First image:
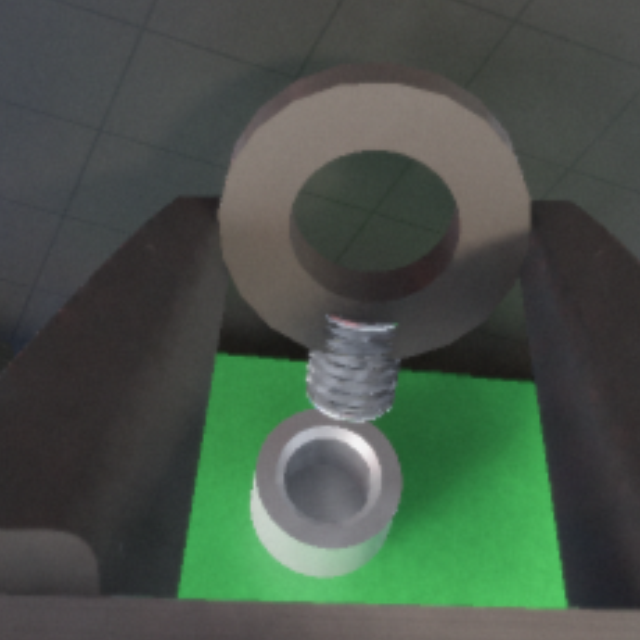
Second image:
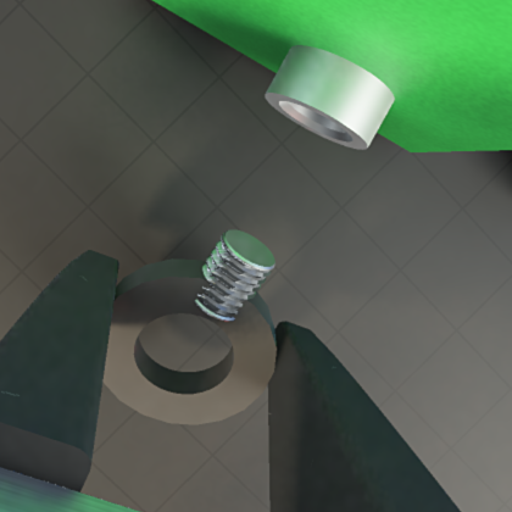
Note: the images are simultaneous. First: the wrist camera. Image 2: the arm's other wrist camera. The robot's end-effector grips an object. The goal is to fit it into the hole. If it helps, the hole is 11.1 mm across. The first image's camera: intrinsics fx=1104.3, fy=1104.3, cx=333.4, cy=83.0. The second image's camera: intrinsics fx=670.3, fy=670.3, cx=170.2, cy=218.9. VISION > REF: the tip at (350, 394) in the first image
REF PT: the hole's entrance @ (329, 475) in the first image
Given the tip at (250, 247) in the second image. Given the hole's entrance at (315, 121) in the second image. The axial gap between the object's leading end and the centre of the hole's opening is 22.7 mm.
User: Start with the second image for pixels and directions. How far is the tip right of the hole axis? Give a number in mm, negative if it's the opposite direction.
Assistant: 0.7

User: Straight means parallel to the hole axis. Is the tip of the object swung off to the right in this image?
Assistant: Yes.

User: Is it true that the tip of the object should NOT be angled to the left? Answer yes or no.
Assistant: no

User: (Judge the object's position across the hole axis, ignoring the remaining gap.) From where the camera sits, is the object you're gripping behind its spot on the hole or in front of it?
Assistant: In front

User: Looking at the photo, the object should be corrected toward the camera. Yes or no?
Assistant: No

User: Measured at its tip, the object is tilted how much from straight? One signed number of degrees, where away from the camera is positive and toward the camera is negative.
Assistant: -23°

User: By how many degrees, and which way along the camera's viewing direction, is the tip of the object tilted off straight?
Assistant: 23° toward the camera

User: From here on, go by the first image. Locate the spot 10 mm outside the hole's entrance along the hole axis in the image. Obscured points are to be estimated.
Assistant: (339, 436)

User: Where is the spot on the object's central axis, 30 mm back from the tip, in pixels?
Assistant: (383, 142)

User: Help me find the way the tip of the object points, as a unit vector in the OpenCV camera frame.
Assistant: [-0.10, 0.93, 0.35]

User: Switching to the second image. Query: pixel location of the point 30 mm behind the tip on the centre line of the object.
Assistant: (163, 375)

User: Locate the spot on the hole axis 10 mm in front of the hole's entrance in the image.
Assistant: (284, 176)

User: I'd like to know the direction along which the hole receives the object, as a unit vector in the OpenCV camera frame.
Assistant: [0.48, -0.88, -0.03]

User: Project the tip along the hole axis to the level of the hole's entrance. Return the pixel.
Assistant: (320, 122)

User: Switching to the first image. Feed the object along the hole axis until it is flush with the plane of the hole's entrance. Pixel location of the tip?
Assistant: (326, 488)

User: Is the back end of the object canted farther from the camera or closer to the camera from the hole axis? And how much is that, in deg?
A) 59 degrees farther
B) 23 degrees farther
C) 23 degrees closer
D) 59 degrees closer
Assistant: B

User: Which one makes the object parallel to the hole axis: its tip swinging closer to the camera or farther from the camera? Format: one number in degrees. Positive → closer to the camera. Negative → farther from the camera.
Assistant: -23
